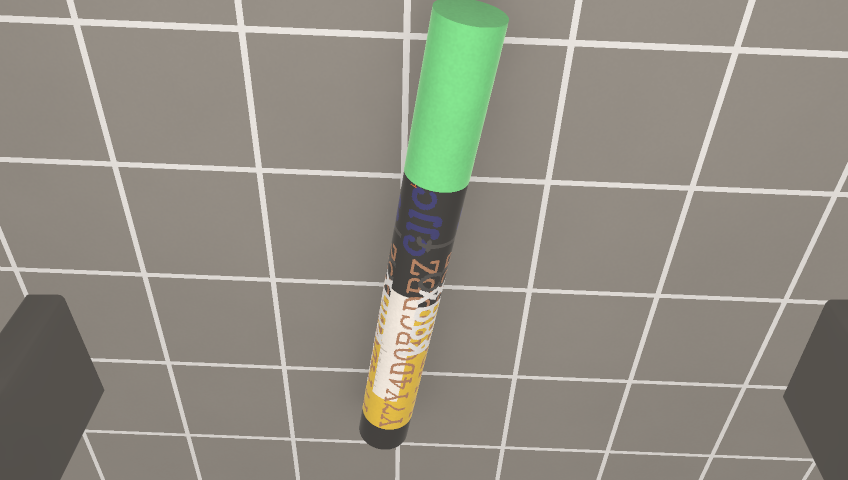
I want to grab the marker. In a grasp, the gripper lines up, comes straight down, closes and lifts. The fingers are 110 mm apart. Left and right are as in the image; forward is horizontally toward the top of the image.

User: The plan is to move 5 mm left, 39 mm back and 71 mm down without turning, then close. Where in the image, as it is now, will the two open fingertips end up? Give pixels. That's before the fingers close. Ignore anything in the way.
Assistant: (218, 256) and (628, 258)

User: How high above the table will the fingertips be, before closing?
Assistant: 6 mm

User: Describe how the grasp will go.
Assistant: It's held firmly, and lifts cleanly.
